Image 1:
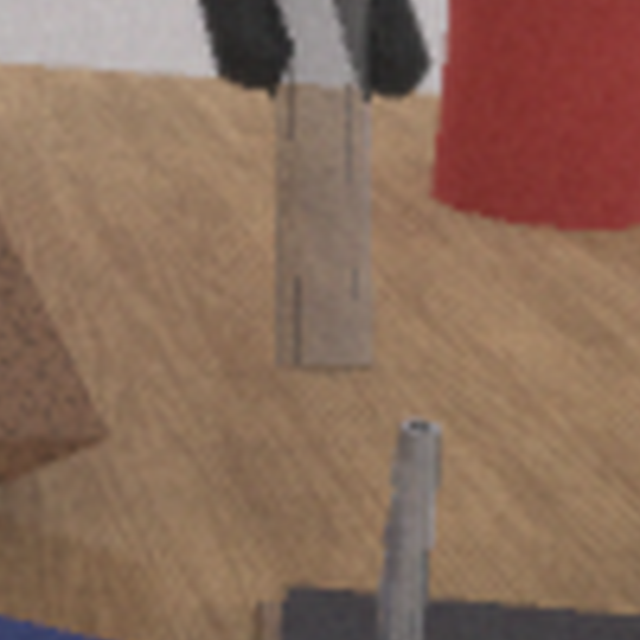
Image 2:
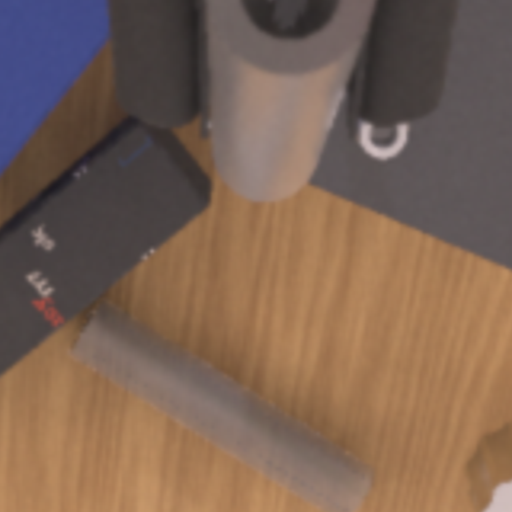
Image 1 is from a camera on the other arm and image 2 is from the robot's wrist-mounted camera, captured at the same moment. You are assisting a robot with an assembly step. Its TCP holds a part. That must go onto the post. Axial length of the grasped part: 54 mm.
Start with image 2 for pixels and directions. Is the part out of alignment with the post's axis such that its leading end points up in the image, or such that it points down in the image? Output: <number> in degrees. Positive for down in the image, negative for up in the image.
22

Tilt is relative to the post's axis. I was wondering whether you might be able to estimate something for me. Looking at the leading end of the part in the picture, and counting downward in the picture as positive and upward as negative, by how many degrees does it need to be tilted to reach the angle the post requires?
-22°

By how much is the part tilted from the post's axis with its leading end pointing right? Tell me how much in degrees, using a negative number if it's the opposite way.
-1
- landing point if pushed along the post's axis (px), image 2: (265, 132)

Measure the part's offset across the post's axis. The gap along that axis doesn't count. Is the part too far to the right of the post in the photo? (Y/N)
N

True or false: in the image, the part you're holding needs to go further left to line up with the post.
False
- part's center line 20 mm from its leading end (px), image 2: (272, 103)
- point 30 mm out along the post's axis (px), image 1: (450, 169)
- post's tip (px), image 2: (383, 134)
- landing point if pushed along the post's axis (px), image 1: (319, 429)
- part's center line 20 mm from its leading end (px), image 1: (322, 192)
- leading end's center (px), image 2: (265, 147)
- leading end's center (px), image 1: (325, 370)
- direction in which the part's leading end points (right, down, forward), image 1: [0.03, 0.99, -0.13]
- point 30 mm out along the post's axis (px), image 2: (408, 206)
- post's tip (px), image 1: (421, 426)

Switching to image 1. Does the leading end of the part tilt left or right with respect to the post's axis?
right

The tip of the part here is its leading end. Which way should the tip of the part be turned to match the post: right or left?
Left

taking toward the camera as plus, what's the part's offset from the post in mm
+4.7 mm

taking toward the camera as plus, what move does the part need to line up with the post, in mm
-4.7 mm
